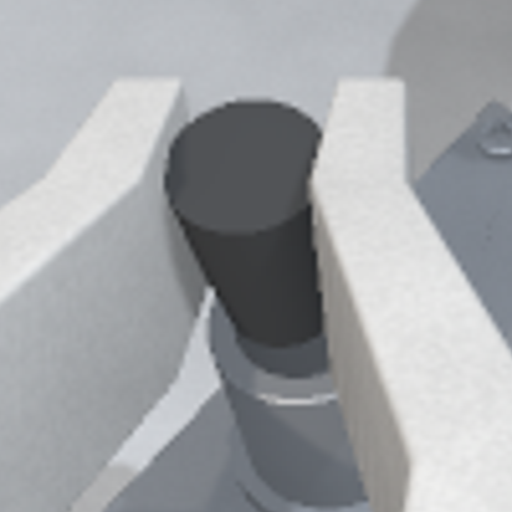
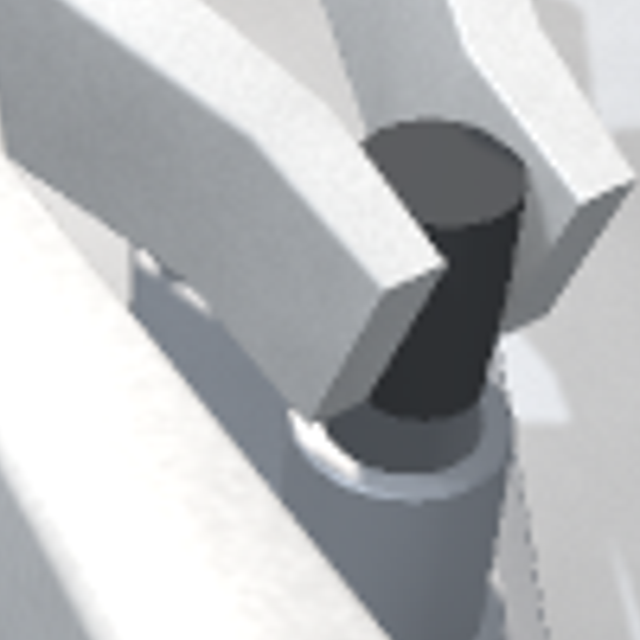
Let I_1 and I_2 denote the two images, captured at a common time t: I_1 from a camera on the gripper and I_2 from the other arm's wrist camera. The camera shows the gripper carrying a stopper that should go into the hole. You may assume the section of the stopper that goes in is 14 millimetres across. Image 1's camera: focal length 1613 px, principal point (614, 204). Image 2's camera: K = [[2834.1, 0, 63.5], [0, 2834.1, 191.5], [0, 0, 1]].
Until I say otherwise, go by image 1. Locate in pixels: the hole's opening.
(306, 316)

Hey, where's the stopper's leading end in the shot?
(286, 295)

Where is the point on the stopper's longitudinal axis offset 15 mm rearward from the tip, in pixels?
(260, 212)

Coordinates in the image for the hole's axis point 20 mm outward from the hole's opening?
(275, 200)

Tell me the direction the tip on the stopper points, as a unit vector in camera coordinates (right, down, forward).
[-0.01, 0.57, 0.82]

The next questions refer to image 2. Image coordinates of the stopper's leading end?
(417, 375)

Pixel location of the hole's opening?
(401, 415)

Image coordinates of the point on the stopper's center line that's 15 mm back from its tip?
(431, 242)

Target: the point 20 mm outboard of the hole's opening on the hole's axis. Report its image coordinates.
(425, 245)

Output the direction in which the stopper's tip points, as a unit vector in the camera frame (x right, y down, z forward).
[0.00, 0.79, 0.61]

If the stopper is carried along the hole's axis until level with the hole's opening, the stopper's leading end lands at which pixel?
(412, 408)

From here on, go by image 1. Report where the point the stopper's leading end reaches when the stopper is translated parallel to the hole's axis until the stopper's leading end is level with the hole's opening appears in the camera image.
(292, 317)
